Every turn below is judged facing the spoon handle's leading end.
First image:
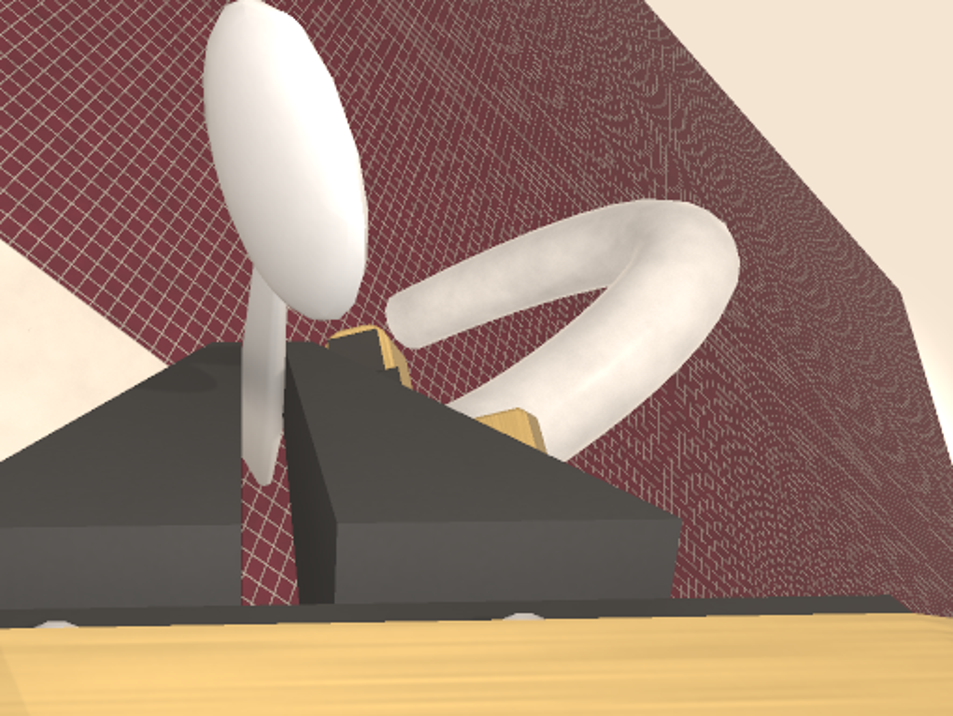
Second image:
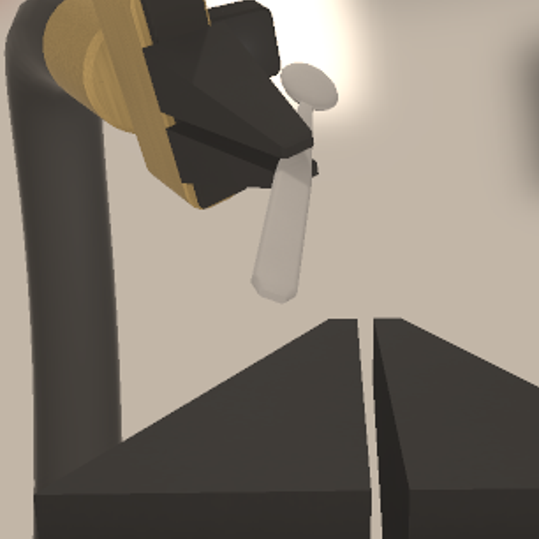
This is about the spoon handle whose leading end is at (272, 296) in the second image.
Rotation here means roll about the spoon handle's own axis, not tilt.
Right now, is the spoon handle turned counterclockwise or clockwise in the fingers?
clockwise
